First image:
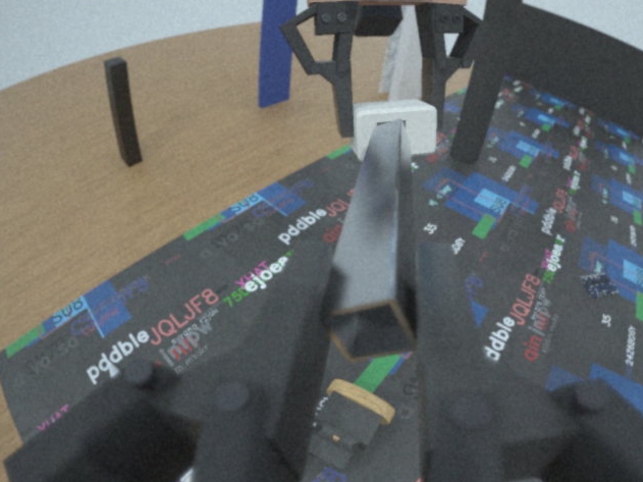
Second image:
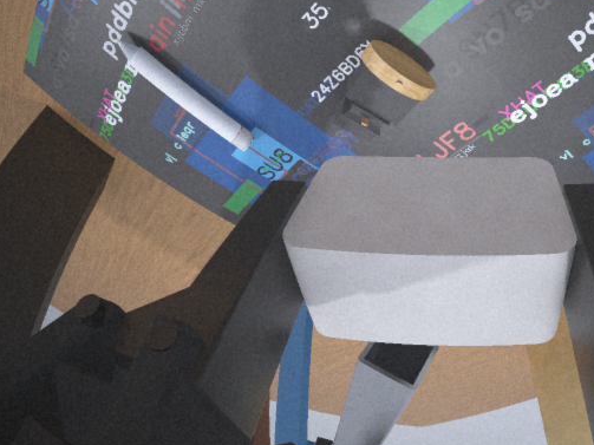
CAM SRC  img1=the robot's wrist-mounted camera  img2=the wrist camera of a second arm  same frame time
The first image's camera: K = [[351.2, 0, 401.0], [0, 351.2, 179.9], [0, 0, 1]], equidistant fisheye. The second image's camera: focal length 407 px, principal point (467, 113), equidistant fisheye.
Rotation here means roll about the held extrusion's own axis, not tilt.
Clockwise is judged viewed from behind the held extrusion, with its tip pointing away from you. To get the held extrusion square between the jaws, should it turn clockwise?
yes
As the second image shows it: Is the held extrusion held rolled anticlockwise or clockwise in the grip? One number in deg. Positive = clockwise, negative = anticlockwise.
19
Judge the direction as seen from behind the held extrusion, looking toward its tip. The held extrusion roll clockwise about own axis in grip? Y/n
no
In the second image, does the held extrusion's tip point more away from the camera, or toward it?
toward
